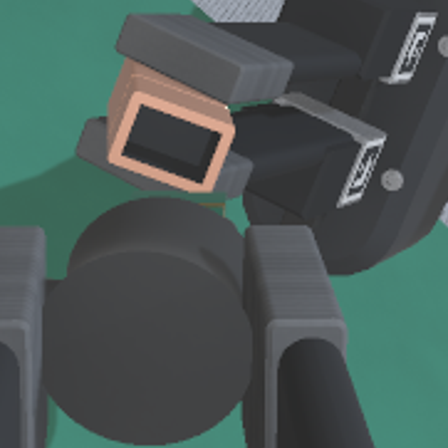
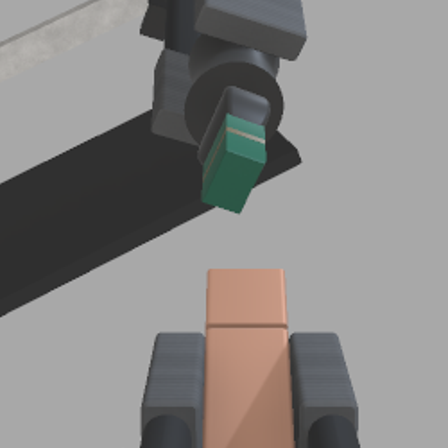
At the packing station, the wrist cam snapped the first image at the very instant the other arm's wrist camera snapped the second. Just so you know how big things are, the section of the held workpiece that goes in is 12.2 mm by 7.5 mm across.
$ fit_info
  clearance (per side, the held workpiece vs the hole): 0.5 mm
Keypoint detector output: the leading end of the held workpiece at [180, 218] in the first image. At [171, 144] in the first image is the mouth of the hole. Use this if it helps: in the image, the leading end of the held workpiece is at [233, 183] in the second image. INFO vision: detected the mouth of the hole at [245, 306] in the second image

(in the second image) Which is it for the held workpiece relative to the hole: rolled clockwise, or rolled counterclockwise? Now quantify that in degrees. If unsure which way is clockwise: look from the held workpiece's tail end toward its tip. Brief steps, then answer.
Across its tip, its midline runs from [214, 176] to [251, 189]
Matched to the hole, that would run from [213, 183] to [253, 183]
So it's rolled about 22° counterclockwise
Answer: 22° counterclockwise
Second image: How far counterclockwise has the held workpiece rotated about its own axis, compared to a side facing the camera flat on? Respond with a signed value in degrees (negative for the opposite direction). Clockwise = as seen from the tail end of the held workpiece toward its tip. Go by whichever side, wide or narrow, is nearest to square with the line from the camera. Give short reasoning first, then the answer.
Across its tip, its midline runs from [214, 176] to [251, 189]
Square to the camera, that would run from [213, 183] to [253, 183]
So it's rolled about 22° counterclockwise
Answer: 22
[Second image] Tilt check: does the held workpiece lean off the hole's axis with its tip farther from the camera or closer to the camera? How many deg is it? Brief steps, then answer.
Tip at [233, 183]
30 mm back along its center line: [233, 103]
If it were straight, that would be at [233, 86]
The difference has a component of 16.4 px farther from the camera
At about 4.03 px/mm, that's 16.4 / 4.03 = 4.1 mm
Its tail end leans asin(4.1 / 30) = 8° that way, so its tip points closer to the camera
Answer: 8° closer
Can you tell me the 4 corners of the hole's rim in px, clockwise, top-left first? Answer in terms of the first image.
[140, 103], [222, 133], [202, 184], [120, 155]
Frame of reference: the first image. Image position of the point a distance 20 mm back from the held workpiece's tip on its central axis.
[167, 263]
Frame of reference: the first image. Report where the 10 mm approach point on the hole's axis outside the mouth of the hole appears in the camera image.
[174, 162]
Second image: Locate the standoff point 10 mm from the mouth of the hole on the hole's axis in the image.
[245, 261]
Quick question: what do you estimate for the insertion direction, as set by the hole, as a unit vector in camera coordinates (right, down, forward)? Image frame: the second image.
[0.00, 0.62, -0.79]
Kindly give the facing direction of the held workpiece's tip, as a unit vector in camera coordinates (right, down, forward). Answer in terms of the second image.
[0.00, 0.50, -0.86]
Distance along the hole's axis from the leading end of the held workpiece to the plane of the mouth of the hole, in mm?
29.1 mm
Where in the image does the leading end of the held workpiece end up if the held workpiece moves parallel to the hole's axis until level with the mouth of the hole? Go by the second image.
[233, 303]
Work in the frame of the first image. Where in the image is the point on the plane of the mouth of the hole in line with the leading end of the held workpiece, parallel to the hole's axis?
[170, 157]
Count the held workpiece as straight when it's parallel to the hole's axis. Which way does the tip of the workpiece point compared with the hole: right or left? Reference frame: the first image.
Right
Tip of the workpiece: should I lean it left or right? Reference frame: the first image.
Left.
